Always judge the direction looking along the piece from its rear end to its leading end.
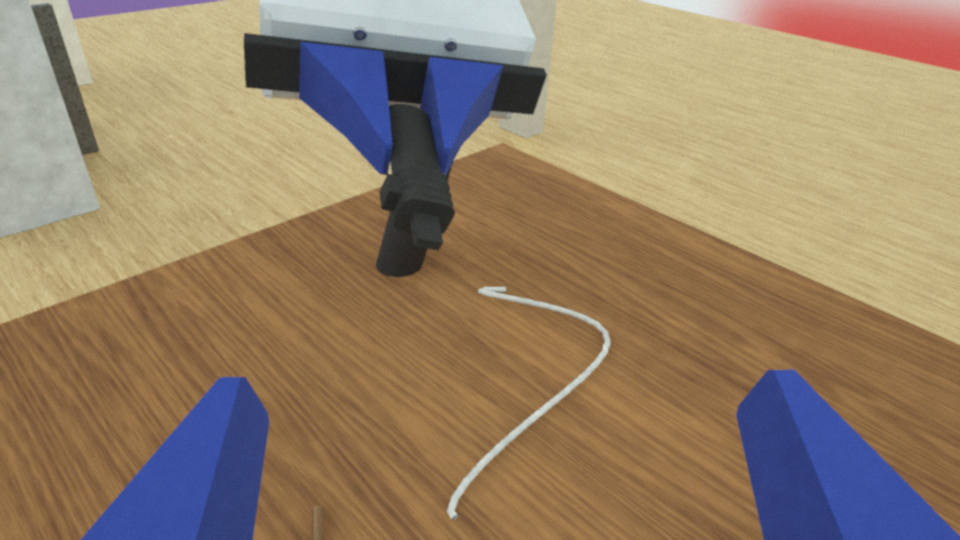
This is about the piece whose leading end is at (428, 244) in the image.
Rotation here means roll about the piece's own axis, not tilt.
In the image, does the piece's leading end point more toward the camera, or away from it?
toward
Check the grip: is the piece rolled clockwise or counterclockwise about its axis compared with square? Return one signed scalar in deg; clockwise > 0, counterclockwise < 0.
-12
